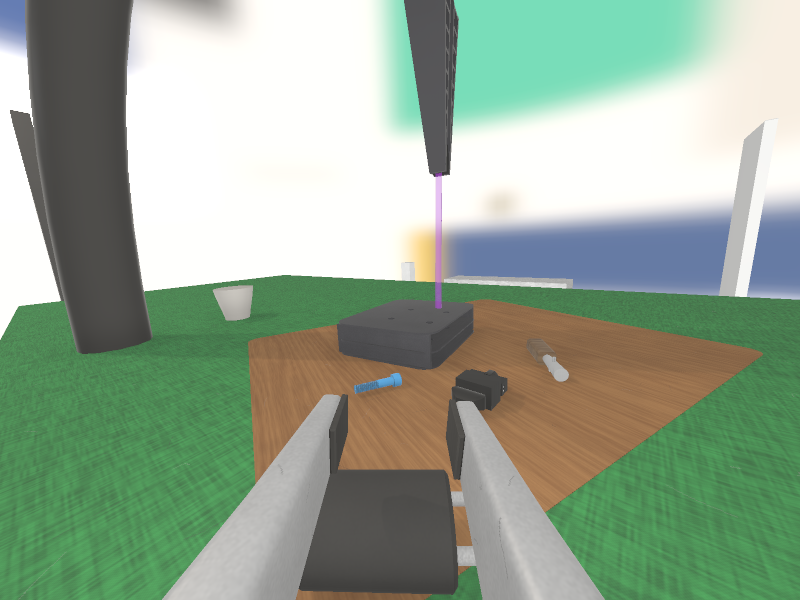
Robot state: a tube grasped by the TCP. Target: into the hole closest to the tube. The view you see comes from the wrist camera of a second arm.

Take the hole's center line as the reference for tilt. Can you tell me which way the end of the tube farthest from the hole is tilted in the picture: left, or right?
Right

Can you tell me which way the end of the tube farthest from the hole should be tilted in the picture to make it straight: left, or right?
Left

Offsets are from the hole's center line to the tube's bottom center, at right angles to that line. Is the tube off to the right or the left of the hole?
It's off to the right.

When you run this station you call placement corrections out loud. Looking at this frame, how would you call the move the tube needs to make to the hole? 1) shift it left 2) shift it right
1

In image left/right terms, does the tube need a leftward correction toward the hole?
Yes
